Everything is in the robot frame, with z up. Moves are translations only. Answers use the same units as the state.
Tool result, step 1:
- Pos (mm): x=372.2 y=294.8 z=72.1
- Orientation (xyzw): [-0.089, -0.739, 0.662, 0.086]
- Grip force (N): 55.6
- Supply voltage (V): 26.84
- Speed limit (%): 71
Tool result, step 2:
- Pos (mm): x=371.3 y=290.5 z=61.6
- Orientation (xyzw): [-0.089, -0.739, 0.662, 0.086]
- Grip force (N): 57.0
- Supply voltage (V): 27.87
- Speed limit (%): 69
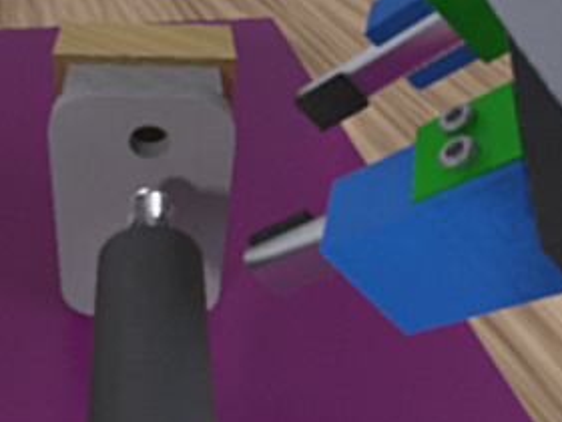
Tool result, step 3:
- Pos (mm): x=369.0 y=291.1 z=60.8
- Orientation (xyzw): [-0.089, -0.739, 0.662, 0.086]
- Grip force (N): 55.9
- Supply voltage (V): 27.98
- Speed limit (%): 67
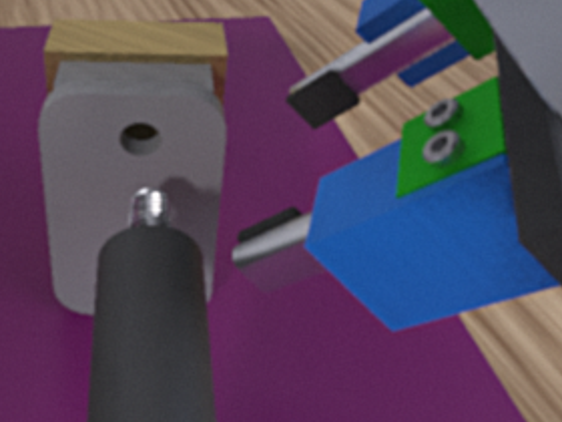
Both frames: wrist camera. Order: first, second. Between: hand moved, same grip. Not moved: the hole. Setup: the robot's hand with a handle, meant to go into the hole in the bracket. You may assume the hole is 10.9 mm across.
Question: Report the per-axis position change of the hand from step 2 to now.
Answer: x=-2.3 y=0.6 z=-0.8
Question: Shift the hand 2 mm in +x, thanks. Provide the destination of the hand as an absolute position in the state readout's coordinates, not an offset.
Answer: x=371.0 y=291.1 z=60.8
